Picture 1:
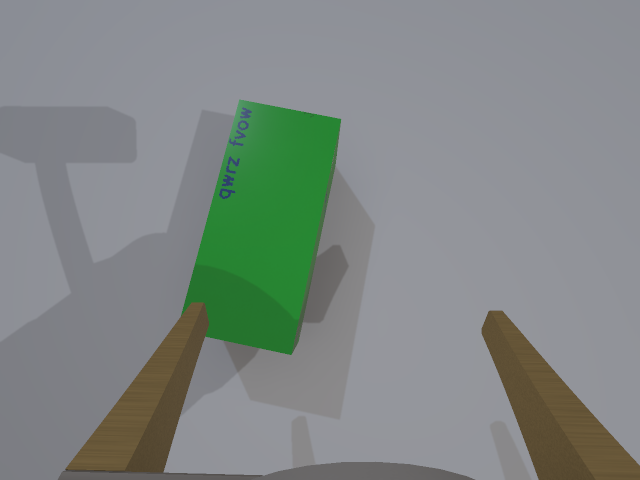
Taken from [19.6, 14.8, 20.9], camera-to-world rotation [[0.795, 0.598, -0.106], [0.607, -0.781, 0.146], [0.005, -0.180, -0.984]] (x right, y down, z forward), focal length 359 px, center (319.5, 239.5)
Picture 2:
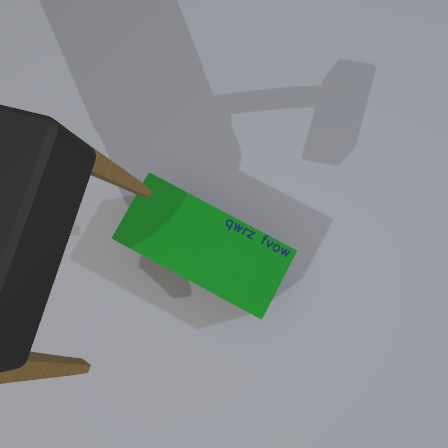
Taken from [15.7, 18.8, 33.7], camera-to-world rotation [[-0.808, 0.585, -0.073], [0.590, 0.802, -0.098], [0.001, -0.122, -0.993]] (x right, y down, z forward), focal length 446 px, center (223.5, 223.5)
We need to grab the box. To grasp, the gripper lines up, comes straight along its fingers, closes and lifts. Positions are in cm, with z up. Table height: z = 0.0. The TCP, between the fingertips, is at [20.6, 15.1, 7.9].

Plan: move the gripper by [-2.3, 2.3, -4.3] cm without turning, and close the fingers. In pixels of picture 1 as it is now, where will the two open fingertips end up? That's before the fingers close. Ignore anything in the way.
[229, 243] and [430, 249]

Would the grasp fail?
Yes.

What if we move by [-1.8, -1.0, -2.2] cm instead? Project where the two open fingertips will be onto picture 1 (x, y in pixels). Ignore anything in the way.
[174, 303] and [411, 310]

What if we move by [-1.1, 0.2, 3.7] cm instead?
[135, 283] and [516, 293]

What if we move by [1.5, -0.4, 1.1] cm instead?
[223, 353] and [532, 361]

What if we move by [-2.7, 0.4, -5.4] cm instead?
[205, 271] and [397, 277]

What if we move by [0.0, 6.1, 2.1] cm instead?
[310, 161] and [615, 170]

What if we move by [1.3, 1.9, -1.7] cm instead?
[275, 294] and [518, 300]

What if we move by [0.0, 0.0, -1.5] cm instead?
[218, 312] and [467, 318]
